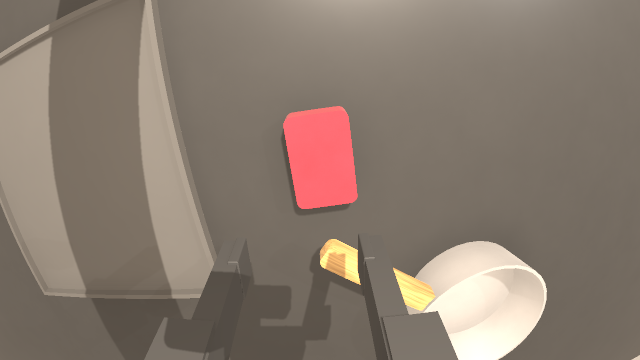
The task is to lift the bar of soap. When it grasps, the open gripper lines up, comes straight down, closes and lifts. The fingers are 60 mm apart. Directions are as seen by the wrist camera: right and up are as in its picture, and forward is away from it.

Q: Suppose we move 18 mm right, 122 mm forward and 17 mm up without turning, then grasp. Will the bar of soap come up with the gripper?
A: No.

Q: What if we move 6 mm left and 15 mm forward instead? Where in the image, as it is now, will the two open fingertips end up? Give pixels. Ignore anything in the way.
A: [244, 249] and [344, 246]

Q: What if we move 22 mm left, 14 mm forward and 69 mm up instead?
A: [218, 135] and [317, 129]
